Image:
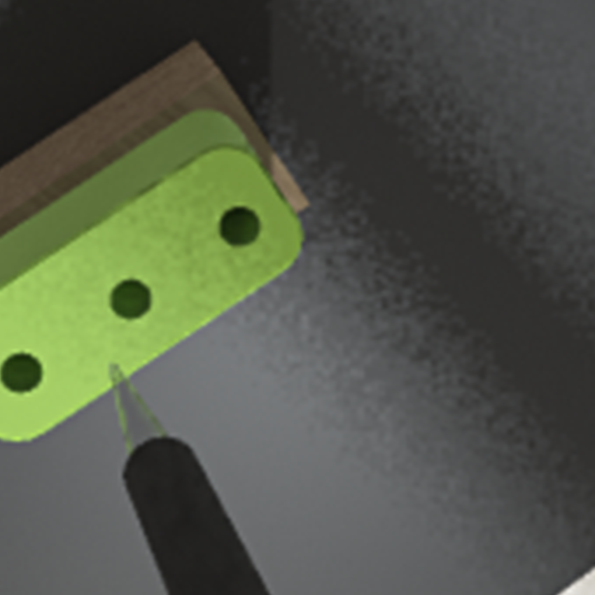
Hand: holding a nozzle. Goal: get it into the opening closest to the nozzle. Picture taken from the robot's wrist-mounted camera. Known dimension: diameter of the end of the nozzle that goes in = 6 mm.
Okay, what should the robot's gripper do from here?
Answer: Swing the nozzle's rear end 7 deg left, pivoting on its tip. Move the nozzle 3.5 mm right. Then slide it straight in.
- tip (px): [112, 365]
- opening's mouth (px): [131, 299]
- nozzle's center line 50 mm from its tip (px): [185, 524]
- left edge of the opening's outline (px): [109, 301]
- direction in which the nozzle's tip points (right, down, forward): [-0.33, -0.23, 0.91]
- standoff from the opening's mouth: 33.3 mm
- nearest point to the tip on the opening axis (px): [139, 365]
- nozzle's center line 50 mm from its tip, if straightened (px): [122, 521]
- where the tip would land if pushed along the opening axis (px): [107, 299]
